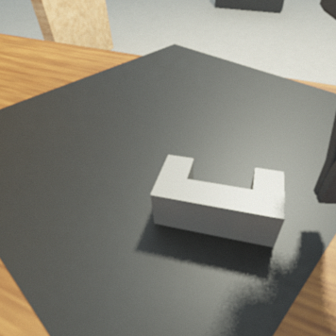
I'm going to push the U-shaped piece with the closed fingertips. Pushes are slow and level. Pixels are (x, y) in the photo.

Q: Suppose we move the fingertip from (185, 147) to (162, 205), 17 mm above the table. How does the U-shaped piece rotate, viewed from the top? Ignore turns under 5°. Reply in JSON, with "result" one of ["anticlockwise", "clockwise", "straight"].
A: {"result": "anticlockwise"}

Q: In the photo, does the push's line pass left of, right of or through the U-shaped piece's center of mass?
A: Left of it

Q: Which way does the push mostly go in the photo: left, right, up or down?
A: down
